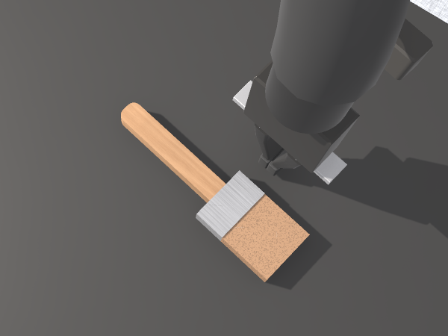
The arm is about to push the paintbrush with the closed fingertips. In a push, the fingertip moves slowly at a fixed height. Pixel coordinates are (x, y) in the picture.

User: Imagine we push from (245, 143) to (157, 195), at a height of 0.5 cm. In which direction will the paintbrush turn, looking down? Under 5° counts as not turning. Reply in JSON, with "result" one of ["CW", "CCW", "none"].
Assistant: {"result": "CCW"}
